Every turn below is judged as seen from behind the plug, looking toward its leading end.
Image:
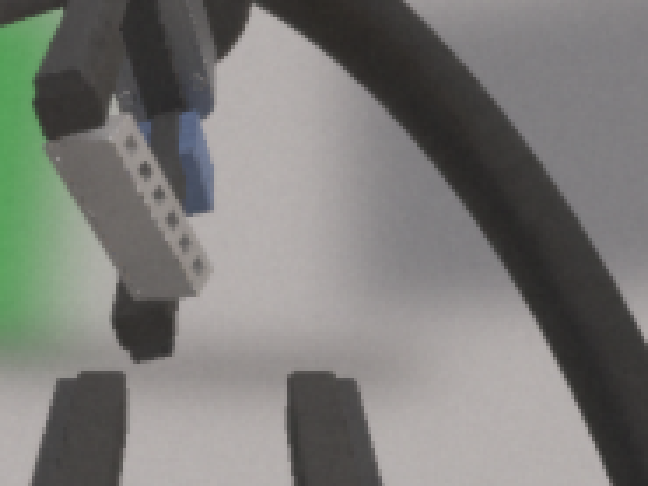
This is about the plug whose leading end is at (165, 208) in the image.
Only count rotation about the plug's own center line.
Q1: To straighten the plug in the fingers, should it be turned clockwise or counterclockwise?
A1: counterclockwise
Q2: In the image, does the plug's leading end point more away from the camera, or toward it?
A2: toward
